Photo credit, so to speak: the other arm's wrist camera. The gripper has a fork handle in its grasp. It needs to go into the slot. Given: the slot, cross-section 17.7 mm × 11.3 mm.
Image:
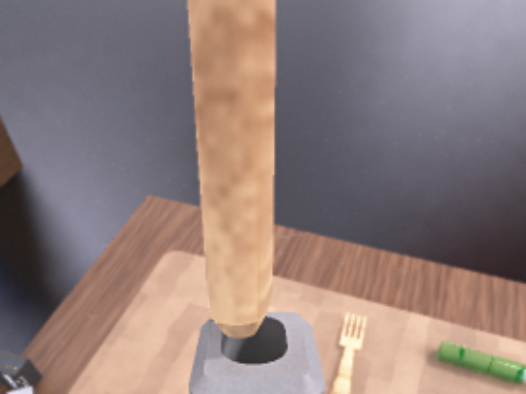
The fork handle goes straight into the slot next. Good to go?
Not yet. Twist the fork handle 11° counterclockwise, as seen from its tail end. Shift the fork handle 2.0 mm right and 0.7 mm towards the camera. Then push it straight in.
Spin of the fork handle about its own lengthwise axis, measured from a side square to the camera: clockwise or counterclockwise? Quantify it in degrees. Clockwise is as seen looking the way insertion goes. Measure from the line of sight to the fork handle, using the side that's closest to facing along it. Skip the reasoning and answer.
clockwise, 13°
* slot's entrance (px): (254, 337)
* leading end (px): (242, 325)
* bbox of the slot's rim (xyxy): [220, 315, 287, 364]
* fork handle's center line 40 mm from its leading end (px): (235, 49)
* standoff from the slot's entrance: 2.1 mm
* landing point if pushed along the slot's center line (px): (242, 335)
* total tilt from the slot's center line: 0°
